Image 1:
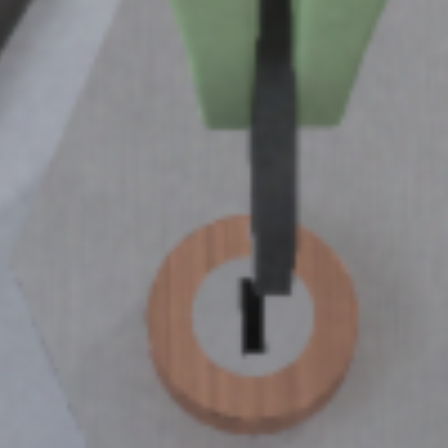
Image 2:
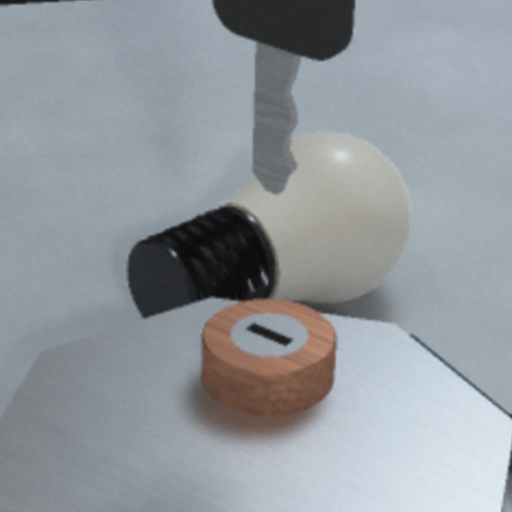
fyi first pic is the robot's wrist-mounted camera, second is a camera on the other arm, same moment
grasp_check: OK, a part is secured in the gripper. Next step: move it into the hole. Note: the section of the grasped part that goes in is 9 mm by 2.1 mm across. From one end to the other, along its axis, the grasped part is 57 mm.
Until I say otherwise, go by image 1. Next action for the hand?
It's lined up and straight, so slide it straight in.
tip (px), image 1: (259, 246)
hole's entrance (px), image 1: (252, 315)
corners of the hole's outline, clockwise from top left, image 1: (239, 277), (263, 276), (265, 354), (242, 355)
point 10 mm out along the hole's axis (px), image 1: (254, 296)
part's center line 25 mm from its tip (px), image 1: (265, 178)
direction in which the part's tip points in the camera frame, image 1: [-0.01, 0.31, 0.95]
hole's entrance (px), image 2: (269, 334)
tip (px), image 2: (274, 190)
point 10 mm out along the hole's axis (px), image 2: (271, 291)
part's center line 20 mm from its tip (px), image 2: (278, 93)
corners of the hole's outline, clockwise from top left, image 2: (244, 329), (253, 322), (294, 339), (285, 346)
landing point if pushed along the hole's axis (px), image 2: (269, 335)
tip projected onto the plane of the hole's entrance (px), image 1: (254, 314)

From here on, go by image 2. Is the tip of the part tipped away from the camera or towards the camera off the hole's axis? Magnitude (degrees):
0.1° away
